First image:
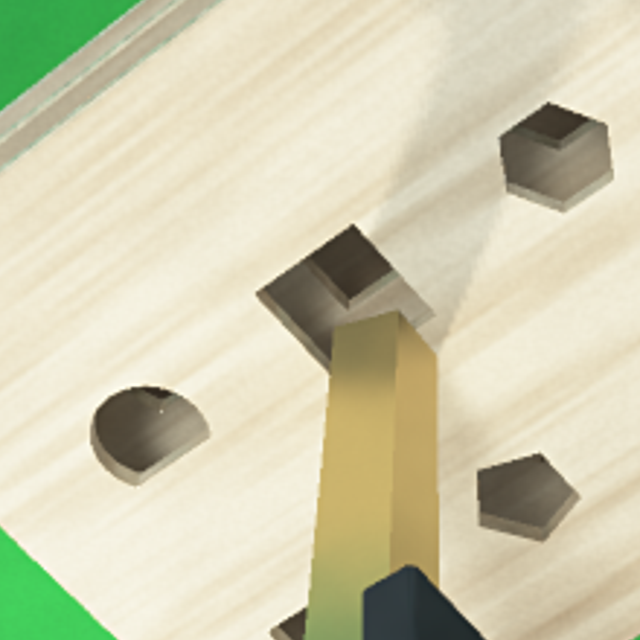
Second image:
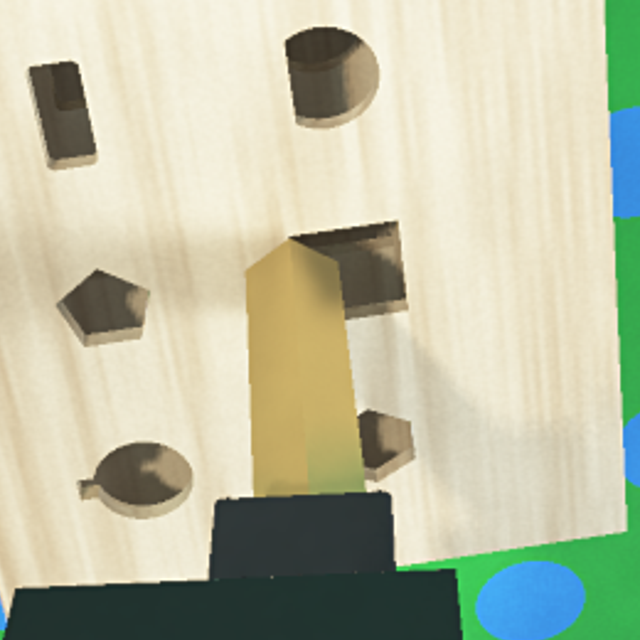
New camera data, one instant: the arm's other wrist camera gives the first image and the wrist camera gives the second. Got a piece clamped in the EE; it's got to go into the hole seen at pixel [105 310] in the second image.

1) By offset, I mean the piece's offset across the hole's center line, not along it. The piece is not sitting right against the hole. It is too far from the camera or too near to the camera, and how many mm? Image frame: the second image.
Too near to the camera, by 4.0 mm.
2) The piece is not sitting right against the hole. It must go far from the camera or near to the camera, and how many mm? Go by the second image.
Far from the camera, by 4.0 mm.
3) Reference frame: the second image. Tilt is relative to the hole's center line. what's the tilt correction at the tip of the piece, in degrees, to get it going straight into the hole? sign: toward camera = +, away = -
-1.7°
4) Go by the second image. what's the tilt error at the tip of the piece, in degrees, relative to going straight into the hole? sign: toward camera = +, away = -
+1.7°
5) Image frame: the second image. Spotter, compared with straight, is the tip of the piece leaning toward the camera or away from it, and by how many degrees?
Toward the camera, 1.7°
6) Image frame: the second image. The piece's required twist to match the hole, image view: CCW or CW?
CCW
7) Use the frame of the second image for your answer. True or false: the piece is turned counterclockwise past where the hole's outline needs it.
False
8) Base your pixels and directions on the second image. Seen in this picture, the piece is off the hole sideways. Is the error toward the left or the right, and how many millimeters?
Toward the right, 23.1 mm
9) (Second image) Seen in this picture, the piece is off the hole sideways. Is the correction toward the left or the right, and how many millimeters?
Toward the left, 23.1 mm
